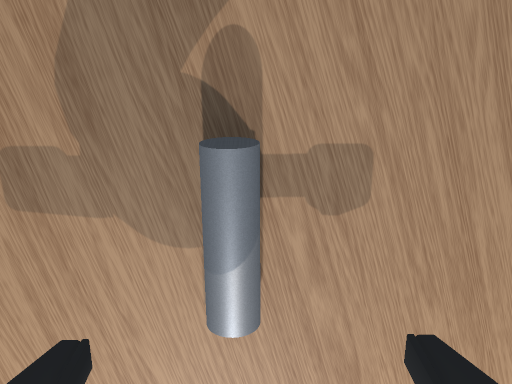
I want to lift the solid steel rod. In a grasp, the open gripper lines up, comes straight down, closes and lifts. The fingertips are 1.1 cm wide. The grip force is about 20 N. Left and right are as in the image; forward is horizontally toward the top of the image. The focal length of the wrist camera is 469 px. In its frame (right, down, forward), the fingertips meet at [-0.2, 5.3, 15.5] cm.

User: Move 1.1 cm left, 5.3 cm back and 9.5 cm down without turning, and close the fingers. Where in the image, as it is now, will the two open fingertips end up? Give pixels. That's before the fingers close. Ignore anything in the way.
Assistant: [135, 326] and [322, 324]

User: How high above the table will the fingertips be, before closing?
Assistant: 0.6 cm

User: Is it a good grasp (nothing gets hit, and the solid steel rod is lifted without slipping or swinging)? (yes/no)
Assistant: no

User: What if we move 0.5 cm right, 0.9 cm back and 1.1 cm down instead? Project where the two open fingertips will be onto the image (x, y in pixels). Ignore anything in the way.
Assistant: [118, 355] and [406, 350]

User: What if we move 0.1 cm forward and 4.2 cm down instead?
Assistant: [122, 286] and [372, 283]

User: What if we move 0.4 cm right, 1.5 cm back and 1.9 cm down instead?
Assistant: [122, 355] and [396, 351]

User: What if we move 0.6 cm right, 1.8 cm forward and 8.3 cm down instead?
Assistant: [153, 215] and [366, 213]
